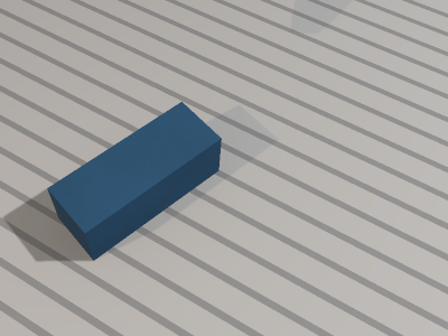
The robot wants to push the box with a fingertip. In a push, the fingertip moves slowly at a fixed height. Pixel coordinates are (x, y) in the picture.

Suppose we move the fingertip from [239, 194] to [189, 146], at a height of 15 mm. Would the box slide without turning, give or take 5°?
No
